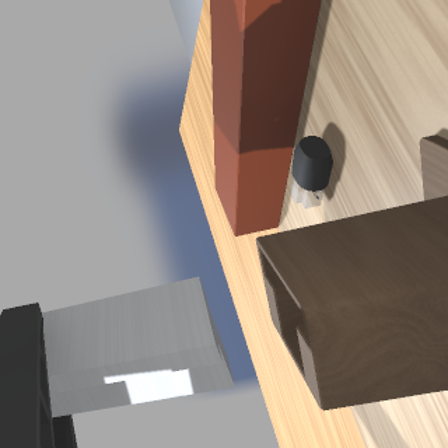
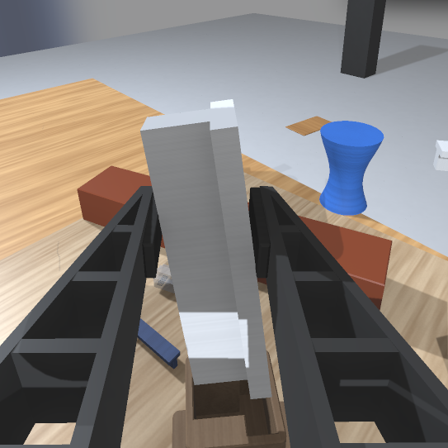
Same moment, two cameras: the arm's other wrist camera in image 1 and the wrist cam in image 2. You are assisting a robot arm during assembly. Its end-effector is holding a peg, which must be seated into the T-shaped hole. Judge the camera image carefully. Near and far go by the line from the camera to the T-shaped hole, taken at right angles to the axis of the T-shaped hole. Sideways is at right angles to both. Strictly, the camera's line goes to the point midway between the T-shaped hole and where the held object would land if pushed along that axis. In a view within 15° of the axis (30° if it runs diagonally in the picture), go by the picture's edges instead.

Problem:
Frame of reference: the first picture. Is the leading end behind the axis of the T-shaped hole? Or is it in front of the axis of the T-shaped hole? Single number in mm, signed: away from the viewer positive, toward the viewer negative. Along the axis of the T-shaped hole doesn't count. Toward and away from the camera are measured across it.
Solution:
-2

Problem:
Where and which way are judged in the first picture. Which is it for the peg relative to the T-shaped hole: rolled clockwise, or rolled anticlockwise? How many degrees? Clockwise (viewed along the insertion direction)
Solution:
Clockwise, 3.4 degrees

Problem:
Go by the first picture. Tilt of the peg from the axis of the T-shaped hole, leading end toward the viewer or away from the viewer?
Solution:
Toward

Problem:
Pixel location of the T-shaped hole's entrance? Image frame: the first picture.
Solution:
(285, 317)

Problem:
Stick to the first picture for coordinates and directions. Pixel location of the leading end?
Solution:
(218, 339)

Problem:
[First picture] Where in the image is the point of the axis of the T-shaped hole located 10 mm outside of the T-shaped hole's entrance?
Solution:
(243, 325)

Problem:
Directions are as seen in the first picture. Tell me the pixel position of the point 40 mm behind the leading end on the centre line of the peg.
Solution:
(64, 369)

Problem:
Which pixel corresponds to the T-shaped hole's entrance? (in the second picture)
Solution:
(231, 393)

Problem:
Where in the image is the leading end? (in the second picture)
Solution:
(230, 365)

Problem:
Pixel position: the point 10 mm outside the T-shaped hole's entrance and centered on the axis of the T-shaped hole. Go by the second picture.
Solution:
(231, 372)

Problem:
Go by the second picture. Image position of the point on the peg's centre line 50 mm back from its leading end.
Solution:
(205, 214)

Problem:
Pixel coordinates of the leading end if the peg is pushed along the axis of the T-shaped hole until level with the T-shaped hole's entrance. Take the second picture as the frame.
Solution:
(231, 402)

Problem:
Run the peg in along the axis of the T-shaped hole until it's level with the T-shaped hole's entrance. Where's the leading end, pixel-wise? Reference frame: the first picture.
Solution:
(290, 325)

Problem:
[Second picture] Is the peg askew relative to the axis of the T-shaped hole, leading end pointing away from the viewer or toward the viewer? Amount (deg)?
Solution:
Toward, 5.1 degrees

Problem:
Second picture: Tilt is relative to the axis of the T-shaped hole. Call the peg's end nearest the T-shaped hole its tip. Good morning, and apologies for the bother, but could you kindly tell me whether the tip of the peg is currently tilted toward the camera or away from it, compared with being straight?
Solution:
Toward
